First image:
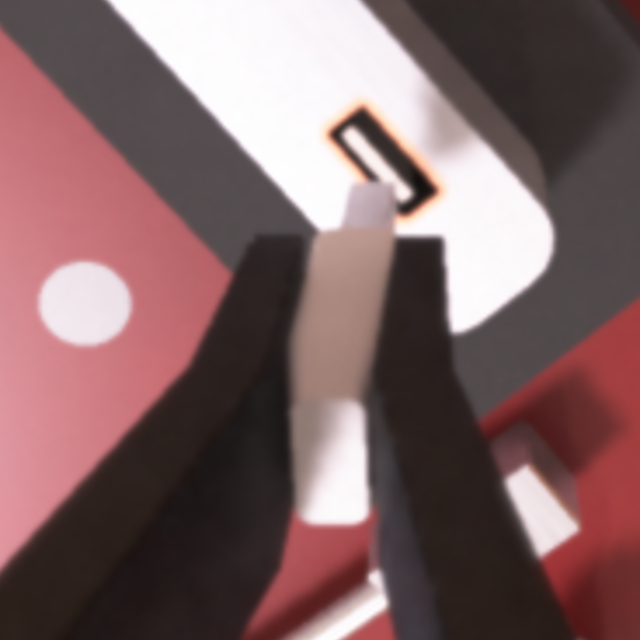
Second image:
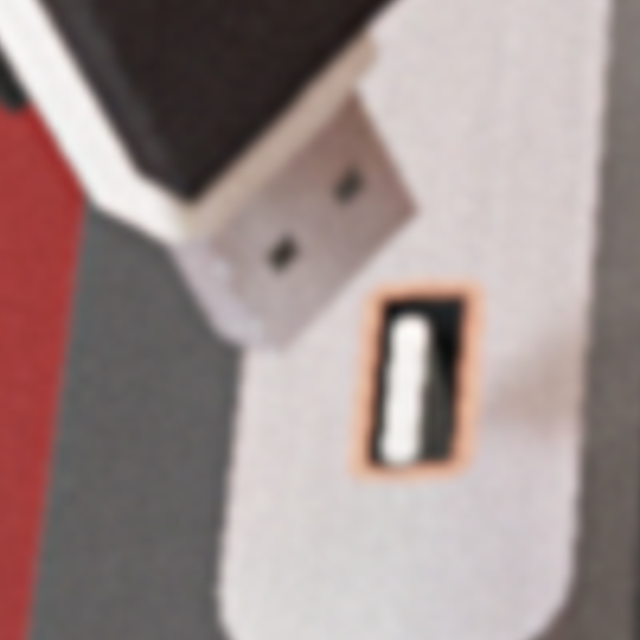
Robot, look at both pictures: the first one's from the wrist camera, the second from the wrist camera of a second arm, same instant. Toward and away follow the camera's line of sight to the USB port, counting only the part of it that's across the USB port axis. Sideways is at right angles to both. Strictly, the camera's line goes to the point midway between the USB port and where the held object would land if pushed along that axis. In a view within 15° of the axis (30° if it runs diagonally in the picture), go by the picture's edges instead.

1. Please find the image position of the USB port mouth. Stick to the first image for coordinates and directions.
x=383, y=162
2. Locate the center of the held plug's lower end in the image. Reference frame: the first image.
x=374, y=236
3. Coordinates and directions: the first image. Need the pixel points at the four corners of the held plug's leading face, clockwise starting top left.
x=349, y=180, x=395, y=180, x=399, y=291, x=353, y=291
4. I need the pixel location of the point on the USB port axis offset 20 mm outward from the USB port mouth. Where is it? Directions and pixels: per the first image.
x=380, y=245
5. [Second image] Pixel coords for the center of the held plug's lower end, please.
x=322, y=272
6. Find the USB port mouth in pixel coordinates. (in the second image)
x=417, y=379
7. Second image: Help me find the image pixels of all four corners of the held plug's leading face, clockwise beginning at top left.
x=365, y=181, x=425, y=212, x=278, y=365, x=218, y=333
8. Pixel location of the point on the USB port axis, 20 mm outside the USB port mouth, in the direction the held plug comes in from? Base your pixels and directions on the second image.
x=333, y=140
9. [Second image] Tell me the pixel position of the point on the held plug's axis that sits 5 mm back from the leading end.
x=289, y=212
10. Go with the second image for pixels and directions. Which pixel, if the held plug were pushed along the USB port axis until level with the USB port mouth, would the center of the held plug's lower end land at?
x=371, y=406
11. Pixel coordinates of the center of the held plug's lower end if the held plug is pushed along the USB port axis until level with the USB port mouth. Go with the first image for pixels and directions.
x=376, y=189
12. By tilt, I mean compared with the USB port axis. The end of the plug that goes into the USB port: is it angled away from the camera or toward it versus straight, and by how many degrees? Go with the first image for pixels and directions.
Toward the camera, 4°
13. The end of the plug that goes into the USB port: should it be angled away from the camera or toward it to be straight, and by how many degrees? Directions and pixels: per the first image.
Away from the camera, 4°
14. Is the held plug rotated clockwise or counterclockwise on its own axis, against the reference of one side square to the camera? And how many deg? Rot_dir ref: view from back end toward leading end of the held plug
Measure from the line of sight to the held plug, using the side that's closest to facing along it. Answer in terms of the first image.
12 deg counterclockwise
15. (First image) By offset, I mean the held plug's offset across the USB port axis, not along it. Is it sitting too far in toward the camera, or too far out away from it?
Too far out away from it
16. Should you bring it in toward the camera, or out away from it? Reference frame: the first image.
In toward the camera
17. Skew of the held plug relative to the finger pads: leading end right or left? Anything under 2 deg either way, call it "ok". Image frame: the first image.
ok
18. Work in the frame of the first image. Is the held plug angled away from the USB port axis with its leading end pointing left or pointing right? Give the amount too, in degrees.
4 deg right
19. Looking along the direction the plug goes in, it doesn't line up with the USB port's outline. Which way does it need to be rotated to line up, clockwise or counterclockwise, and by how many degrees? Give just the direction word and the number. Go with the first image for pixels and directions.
counterclockwise 38
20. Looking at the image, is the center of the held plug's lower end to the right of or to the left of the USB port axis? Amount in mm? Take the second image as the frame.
2.9 mm left
